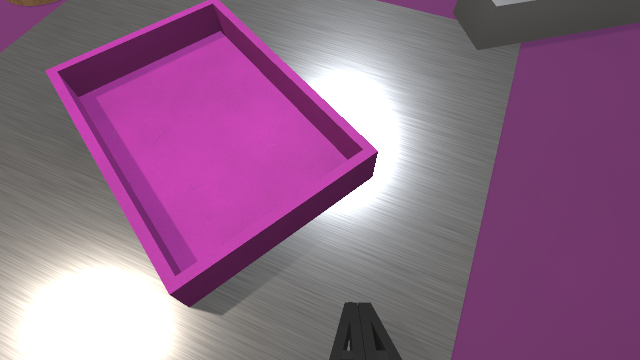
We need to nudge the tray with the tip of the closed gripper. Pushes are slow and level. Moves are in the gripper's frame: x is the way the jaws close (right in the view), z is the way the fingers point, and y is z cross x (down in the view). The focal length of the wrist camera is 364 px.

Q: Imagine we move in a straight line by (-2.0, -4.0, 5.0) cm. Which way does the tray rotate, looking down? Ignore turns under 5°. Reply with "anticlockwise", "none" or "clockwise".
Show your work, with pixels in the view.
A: The push goes from (357, 309) to (299, 140).
In the view, it goes mostly up.
The center of mass is at (207, 128). Projected to the push's height, it's at (201, 114).
The push's line passes right of the center of mass.
Pushing up, right of the center of mass, turns it counterclockwise.
Answer: anticlockwise
